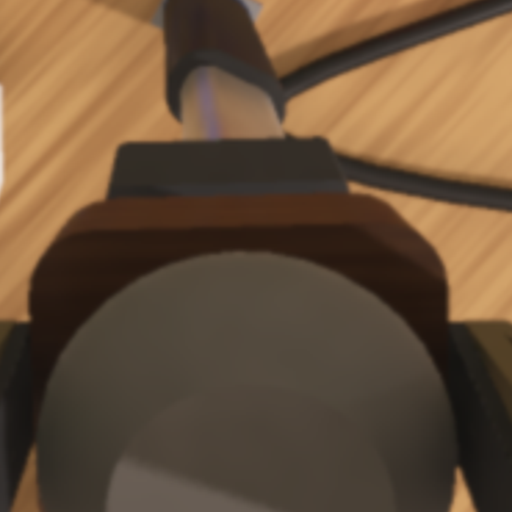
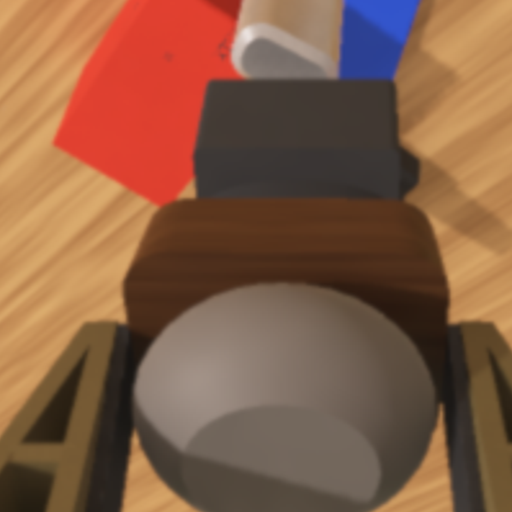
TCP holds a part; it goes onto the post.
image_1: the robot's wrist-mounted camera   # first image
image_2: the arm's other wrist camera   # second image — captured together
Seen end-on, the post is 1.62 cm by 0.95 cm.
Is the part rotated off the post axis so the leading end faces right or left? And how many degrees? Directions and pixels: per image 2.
left, 1°

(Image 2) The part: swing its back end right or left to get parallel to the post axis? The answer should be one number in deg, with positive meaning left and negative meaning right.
1

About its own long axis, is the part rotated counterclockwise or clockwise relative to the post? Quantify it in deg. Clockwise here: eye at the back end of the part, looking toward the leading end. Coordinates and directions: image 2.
counterclockwise, 29°

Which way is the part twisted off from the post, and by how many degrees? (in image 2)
Counterclockwise, 29°

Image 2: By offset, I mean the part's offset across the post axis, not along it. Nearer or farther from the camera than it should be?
farther

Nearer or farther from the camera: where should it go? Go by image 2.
nearer

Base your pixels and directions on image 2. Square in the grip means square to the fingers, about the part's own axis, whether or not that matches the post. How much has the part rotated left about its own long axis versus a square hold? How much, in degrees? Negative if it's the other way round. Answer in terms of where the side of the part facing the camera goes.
1
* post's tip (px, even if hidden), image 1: (246, 189)
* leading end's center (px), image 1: (225, 216)
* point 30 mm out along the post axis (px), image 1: (265, 272)
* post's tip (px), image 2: (284, 70)
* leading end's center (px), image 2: (302, 139)
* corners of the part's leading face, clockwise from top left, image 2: (204, 76), (397, 77), (391, 198), (214, 197)
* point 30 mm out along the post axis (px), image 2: (268, 180)
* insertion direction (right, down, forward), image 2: [0.05, -0.69, 0.72]
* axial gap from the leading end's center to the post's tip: 16 mm
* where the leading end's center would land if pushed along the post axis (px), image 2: (308, 82)
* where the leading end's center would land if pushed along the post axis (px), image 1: (218, 175)

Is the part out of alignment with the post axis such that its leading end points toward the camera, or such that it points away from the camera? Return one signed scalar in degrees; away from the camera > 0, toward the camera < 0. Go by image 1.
0

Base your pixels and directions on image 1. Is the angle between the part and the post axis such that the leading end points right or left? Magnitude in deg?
right, 1°

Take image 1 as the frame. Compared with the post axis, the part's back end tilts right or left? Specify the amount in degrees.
left, 1°
